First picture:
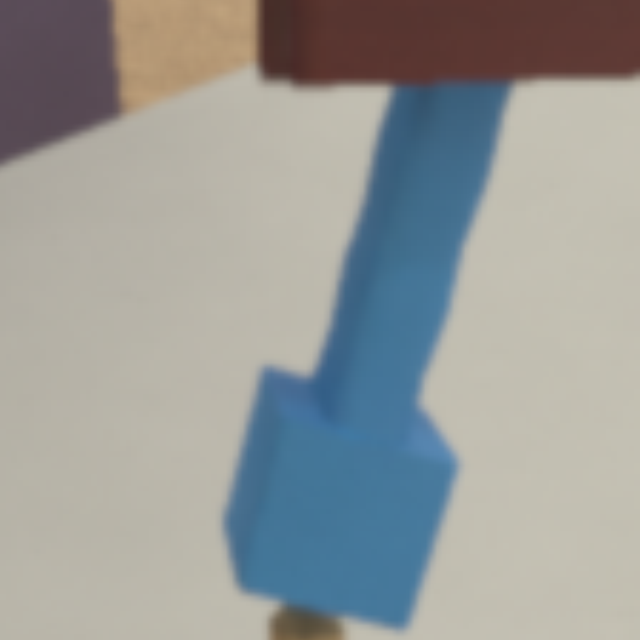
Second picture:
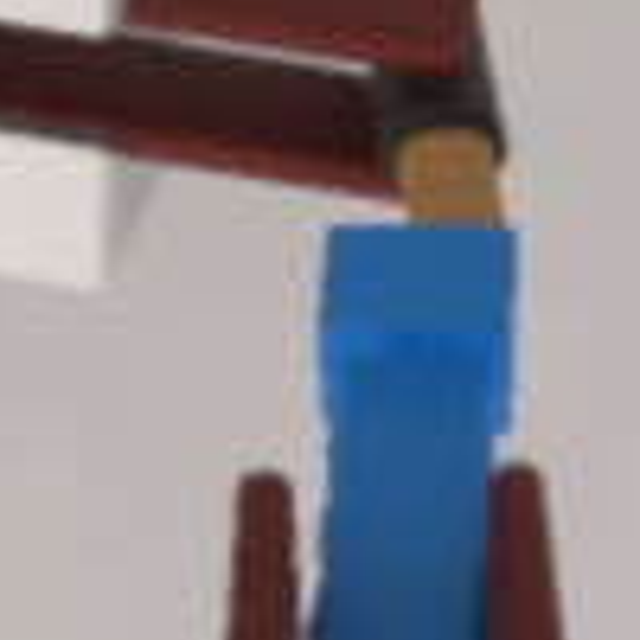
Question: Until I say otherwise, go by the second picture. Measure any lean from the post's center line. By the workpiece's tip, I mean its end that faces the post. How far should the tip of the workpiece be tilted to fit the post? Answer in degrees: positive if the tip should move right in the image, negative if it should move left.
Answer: -9°

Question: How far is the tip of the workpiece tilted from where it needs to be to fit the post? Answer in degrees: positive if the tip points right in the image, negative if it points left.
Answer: +9°

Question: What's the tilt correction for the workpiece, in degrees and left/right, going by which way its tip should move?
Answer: 9° left

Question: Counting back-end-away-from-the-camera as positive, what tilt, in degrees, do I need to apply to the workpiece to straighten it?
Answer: -16 degrees

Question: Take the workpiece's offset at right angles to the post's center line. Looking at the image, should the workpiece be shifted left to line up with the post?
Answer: No

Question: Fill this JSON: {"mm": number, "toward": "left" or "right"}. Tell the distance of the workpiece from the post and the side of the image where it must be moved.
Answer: {"mm": 3.2, "toward": "right"}
